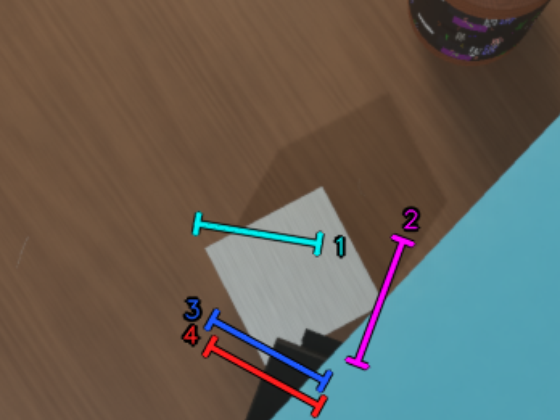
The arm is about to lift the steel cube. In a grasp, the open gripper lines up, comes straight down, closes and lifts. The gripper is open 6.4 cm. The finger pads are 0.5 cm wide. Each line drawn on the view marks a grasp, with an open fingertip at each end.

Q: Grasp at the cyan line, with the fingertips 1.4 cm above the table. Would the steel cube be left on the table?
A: Yes
